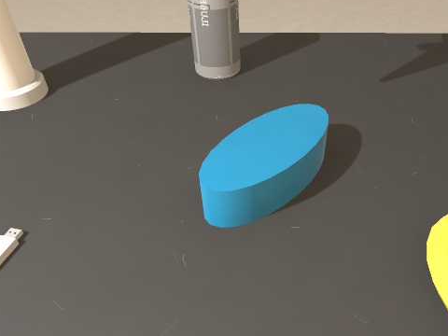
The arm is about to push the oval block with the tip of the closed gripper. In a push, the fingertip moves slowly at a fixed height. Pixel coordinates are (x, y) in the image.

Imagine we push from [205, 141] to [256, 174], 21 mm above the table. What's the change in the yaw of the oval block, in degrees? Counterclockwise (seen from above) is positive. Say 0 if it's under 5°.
30
